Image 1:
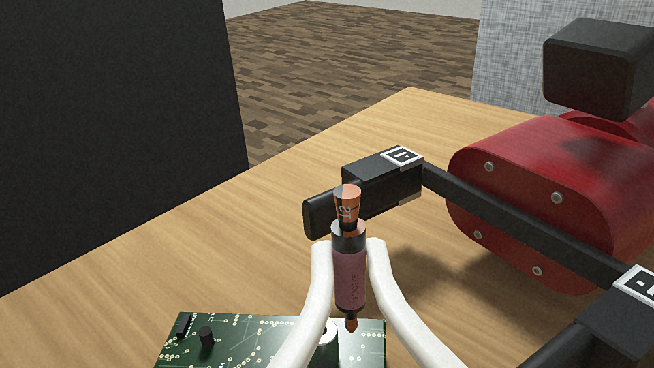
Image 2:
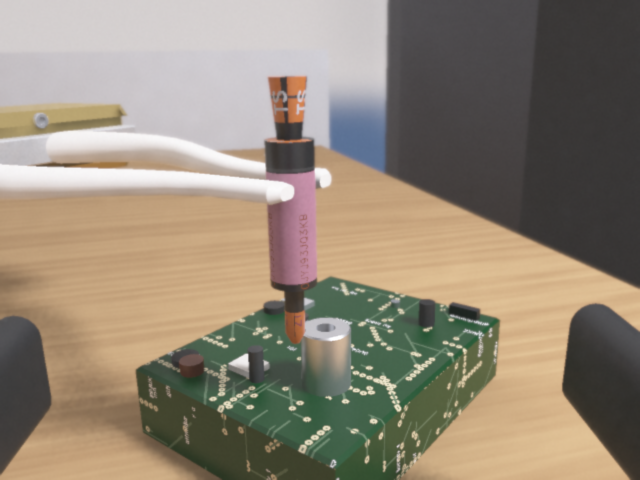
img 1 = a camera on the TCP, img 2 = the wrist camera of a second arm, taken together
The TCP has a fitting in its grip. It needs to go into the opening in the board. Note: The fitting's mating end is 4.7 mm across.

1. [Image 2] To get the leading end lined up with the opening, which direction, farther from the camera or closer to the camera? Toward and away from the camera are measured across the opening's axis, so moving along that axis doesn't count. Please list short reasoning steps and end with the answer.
Image 2: leading end at (295, 341), opening at (325, 327)
Image 1: leading end at (351, 330), opening at (320, 330)
Let g be the gap along the axis, d the offset away from image 2's camera, and s the offset to the right in image 2
s ≈ -7.4 mm
In image 2 it looks -3.2 mm out along the axis: 0.9 g + 0.43 d + 0.01 s = -3.2
In image 1 it looks 11.3 mm across the axis (right is positive): -0.87 d - 0.49 s = 11.3
Solving: g = 0.7 mm, d = -8.8 mm
Answer: Farther

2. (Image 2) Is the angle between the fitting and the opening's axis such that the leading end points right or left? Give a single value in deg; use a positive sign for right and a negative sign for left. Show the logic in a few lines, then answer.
Leading end at (295, 341)
50 mm back along its center line: (289, 129)
If it were straight, that would be at (288, 129)
The difference has a component of 0.2 px right
At about 4.68 px/mm, that's 0.2 / 4.68 = 0.0 mm
Its tail end leans asin(0.0 / 50) = 0° that way
Answer: 0

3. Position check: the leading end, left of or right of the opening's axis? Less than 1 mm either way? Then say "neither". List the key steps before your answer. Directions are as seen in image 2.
Leading end at (295, 341), opening at (325, 327)
Gap along the axis ≈ 0.7 mm
Pushed straight in, it lands at (295, 344)
Its miss has a component of 30.2 px left
Scale that way ≈ 4.06 px/mm
Offset = 30.2 / 4.06 = 7.4 mm
Answer: Left
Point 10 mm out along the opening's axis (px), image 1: (318, 311)
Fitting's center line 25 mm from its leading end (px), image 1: (349, 280)
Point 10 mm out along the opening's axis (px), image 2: (325, 291)
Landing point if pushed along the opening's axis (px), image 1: (351, 331)

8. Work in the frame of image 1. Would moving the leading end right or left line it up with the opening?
Left

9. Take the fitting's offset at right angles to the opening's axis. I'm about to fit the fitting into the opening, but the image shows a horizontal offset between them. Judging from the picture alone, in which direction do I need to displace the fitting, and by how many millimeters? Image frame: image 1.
Left, 11.4 mm.

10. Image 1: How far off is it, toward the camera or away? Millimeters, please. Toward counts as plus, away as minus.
+1.6 mm

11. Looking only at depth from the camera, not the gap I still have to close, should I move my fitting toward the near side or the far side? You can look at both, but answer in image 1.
Toward the far side.
